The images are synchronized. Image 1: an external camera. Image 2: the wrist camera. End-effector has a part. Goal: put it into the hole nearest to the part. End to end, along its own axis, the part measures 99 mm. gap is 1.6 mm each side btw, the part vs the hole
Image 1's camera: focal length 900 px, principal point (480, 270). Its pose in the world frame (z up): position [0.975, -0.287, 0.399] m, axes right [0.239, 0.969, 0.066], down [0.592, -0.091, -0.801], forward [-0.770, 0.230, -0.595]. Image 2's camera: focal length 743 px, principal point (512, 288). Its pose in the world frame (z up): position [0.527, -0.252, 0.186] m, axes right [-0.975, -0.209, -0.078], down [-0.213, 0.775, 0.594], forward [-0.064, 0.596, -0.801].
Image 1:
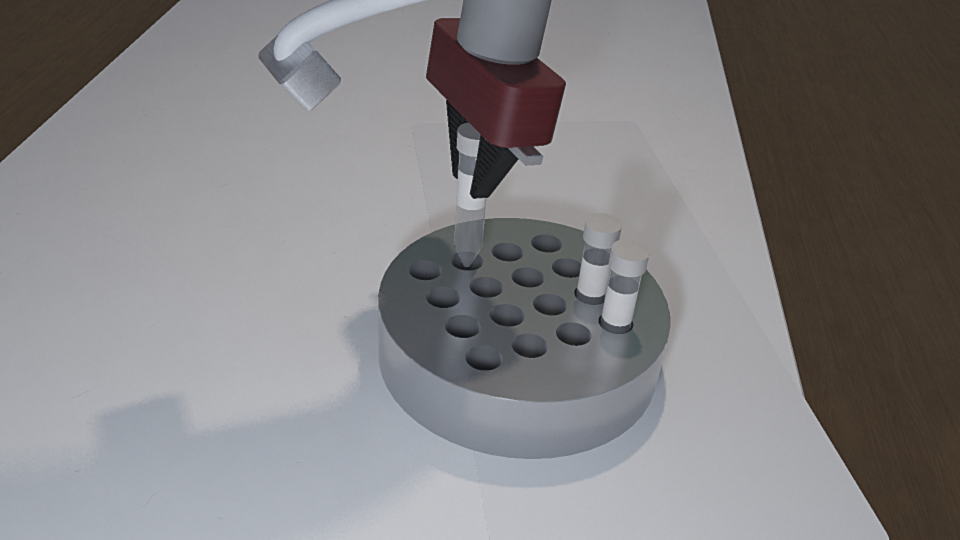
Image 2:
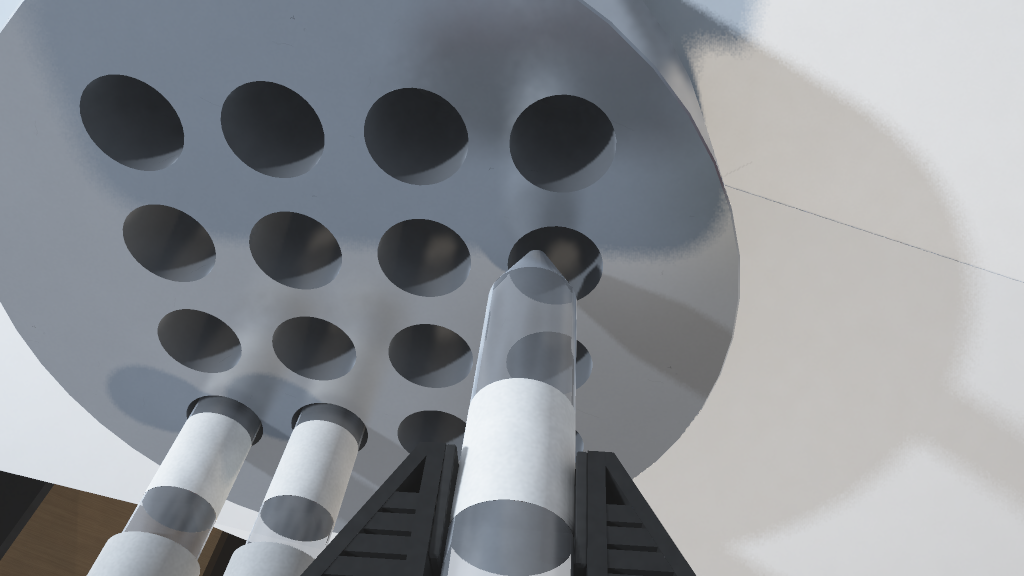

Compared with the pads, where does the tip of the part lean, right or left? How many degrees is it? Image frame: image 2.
0.0°
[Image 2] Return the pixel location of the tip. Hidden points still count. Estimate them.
(536, 258)
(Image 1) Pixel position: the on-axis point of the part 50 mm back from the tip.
(471, 200)
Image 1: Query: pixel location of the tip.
(466, 265)
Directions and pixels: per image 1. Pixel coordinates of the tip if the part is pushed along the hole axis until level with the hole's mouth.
(466, 265)
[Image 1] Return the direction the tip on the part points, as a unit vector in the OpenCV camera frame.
[-0.07, 0.80, 0.60]
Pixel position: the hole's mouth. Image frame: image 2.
(555, 266)
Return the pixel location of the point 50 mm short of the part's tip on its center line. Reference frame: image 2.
(521, 420)
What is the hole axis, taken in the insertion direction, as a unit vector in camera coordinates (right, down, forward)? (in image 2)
[0.08, -0.59, 0.80]
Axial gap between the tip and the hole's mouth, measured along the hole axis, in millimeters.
0.1 mm
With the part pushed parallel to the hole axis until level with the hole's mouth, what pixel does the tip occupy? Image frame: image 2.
(536, 257)
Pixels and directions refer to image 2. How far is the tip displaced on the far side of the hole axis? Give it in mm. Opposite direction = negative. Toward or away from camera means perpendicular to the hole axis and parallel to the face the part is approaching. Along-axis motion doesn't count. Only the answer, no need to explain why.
-2.1
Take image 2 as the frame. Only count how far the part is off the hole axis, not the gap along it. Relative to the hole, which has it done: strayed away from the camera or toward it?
toward
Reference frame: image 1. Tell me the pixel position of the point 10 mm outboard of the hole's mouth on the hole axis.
(467, 248)
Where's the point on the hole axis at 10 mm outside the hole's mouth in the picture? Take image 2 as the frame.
(553, 293)
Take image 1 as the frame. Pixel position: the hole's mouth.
(467, 260)
